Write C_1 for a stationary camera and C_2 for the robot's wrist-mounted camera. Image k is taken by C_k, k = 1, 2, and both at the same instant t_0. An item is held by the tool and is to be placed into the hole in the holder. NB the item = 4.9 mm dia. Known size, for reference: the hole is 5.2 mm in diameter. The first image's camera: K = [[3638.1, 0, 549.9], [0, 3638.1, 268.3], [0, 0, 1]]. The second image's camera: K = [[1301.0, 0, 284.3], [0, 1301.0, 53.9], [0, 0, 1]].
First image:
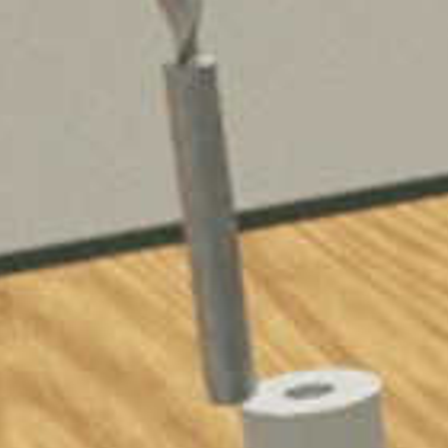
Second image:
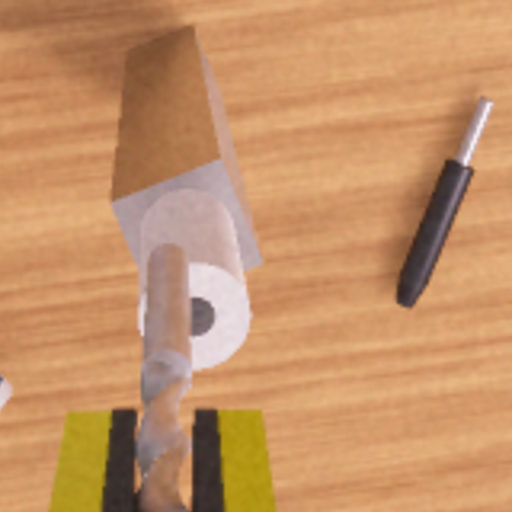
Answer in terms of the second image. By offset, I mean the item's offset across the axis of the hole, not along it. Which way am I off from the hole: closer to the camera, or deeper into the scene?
Closer to the camera.
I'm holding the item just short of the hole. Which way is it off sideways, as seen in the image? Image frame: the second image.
Left.
